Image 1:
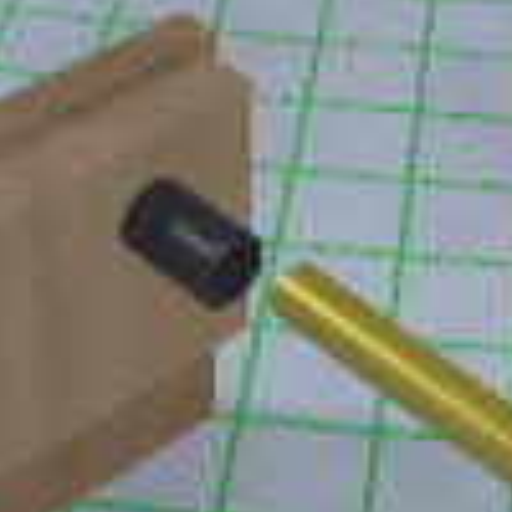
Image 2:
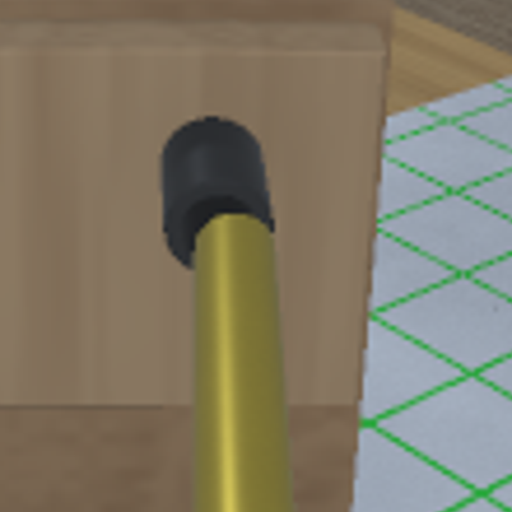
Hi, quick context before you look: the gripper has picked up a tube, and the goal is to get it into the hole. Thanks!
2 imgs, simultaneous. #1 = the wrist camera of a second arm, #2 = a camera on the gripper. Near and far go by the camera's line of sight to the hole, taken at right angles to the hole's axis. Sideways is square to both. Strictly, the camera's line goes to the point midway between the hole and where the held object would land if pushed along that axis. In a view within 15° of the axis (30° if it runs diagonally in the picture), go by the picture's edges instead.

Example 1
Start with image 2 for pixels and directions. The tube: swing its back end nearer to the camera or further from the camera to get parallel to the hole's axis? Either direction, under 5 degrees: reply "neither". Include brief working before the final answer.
If it were straight, the tube would be seen about 28° from end-on
It's seen about 28° from end-on
Its back end leans 28 - 28 = 0°
Answer: neither

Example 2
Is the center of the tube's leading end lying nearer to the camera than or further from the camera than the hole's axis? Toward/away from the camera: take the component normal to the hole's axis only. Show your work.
Image 2: tip at (235, 250), hole at (219, 230)
Image 1: tip at (293, 289), hole at (234, 272)
Let g be the gap along the axis, d the offset away from image 2's camera, and s the offset to the right in image 2
s ≈ 1.4 mm
In image 2 it looks 2.2 mm out along the axis: 0.47 g + 0.89 d - 0.01 s = 2.2
In image 1 it looks 7.5 mm out along the axis: 0.84 g + 0.47 d + 0.28 s = 7.5
Solving: g = 10.0 mm, d = -2.8 mm
Answer: nearer

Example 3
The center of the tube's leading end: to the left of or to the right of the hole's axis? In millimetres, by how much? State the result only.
1.4 mm right
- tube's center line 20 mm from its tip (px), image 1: (401, 368)
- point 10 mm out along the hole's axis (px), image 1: (286, 309)
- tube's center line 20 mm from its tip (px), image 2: (238, 350)
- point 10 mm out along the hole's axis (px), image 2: (224, 275)
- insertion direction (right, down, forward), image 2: [-0.05, -0.61, 0.79]
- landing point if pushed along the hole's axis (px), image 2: (229, 205)
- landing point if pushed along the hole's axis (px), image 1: (240, 252)

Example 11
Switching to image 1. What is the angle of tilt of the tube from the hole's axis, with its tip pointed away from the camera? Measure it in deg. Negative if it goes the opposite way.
2

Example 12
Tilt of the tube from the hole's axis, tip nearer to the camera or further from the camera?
further
